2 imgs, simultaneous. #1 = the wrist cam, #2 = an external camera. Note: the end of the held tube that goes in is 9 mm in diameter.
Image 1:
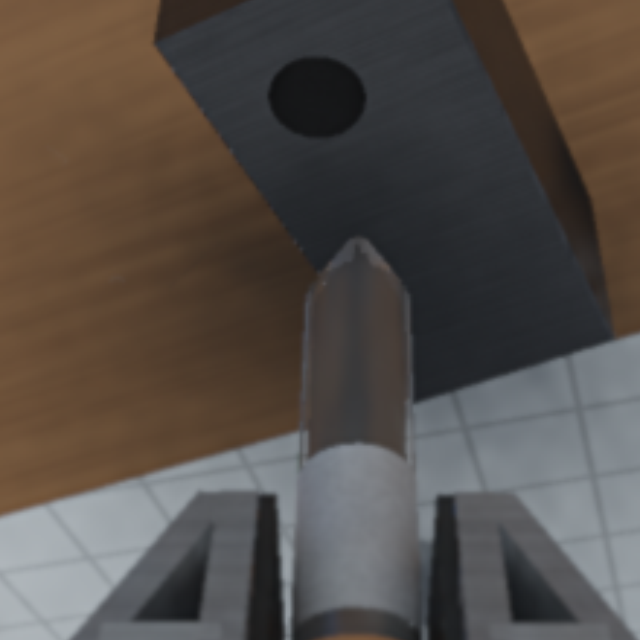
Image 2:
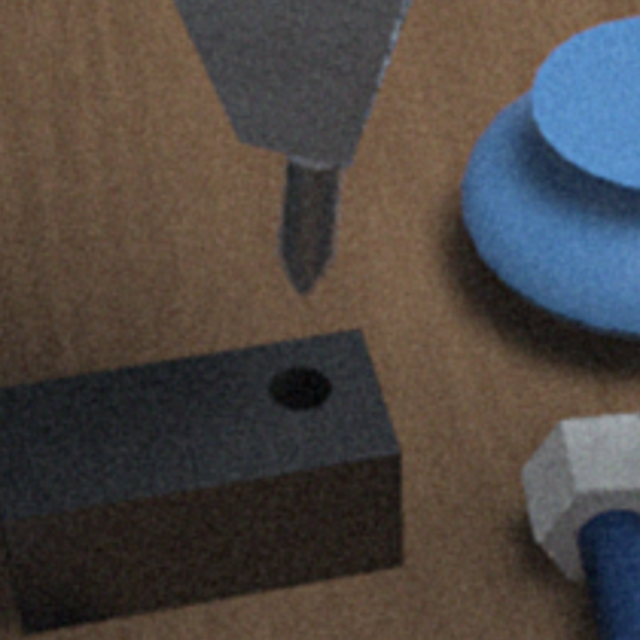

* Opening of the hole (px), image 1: [317, 98]
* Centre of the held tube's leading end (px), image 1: [358, 247]
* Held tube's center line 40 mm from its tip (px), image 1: [356, 598]
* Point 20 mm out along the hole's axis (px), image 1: [313, 228]
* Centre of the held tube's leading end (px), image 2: [302, 293]
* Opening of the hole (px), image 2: [299, 388]
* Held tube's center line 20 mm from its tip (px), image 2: [310, 195]
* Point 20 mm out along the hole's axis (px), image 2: [295, 297]
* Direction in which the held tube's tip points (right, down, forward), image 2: [-0.14, 0.62, 0.77]
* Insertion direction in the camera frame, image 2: [-0.05, 0.63, 0.77]
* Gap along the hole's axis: 25.3 mm
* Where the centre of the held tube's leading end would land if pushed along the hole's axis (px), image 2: [308, 409]
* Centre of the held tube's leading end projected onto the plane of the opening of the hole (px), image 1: [357, 78]

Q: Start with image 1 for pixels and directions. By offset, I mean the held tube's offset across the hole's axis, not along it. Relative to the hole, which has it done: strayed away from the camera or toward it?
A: toward

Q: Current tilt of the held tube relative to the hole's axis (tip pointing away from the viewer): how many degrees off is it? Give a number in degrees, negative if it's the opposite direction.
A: +6

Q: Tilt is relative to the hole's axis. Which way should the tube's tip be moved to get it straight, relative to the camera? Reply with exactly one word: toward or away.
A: toward

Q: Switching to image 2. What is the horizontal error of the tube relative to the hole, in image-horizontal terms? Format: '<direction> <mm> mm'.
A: right 1.2 mm

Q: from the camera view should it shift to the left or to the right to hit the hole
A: to the left
